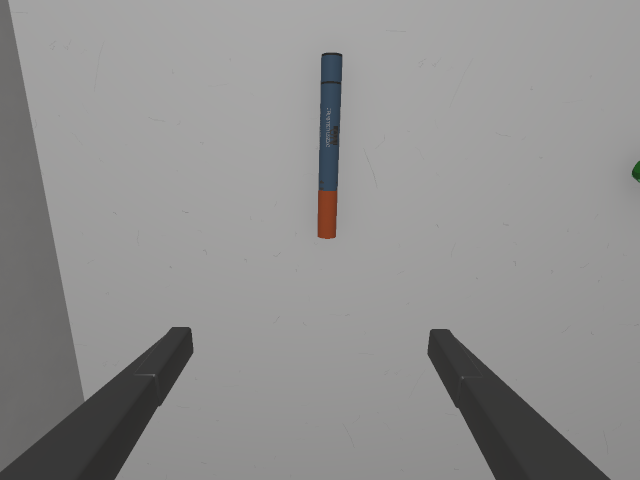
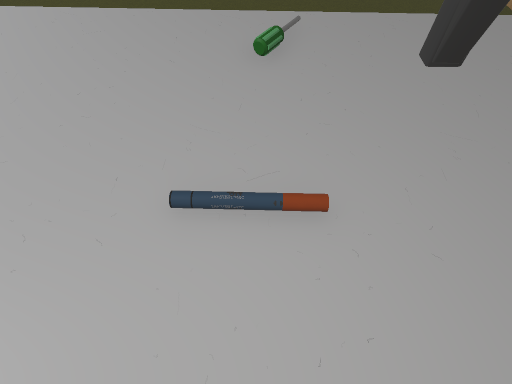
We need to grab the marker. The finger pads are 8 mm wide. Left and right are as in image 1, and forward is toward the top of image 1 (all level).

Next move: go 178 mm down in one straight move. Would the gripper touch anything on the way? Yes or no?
Yes
